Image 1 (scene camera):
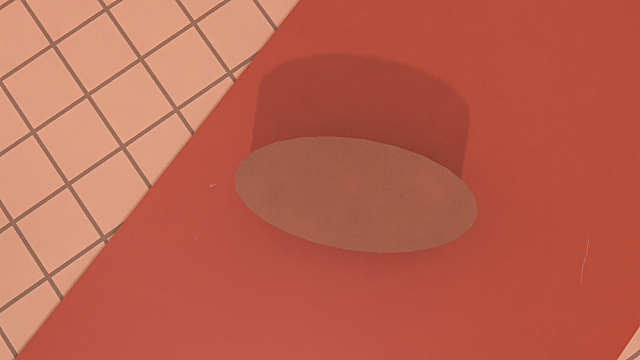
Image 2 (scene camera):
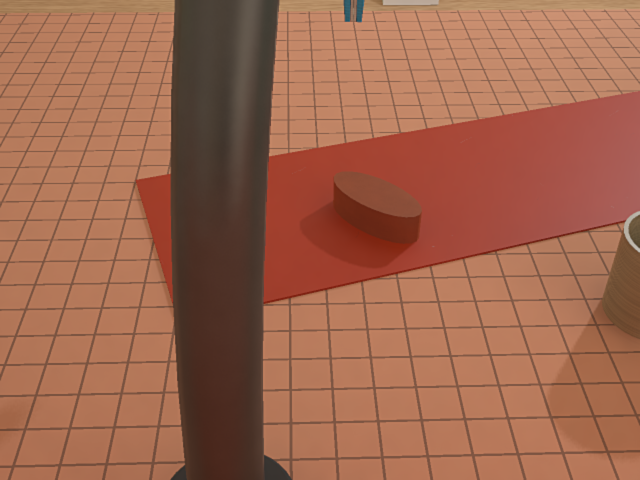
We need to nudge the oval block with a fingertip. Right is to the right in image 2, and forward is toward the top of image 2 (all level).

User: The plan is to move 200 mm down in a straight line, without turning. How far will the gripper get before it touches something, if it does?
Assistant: About 167 mm
